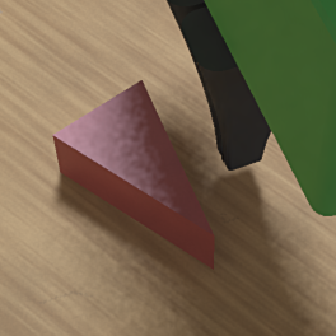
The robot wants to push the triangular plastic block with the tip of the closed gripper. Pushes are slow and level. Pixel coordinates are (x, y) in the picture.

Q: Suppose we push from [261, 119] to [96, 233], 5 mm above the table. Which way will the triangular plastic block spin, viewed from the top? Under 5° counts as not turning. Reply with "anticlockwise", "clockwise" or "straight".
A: clockwise
